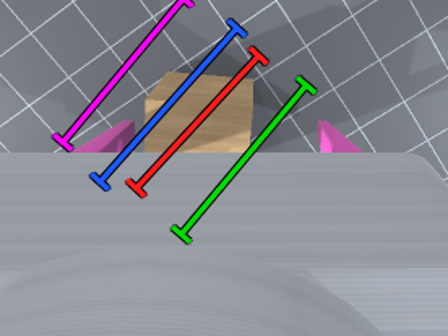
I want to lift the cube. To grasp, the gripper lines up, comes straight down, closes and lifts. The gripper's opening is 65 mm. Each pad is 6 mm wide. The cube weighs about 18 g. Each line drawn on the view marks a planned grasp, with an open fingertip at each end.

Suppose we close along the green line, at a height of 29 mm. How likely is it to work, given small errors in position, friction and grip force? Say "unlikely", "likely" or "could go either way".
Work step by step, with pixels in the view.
Open fingertips: (181, 234) and (306, 85)
Way in: clear.
The fingers overlap it by 3 mm from their tips.
They meet a corner or a slope.
That's too steep for friction to hold.
Answer: unlikely
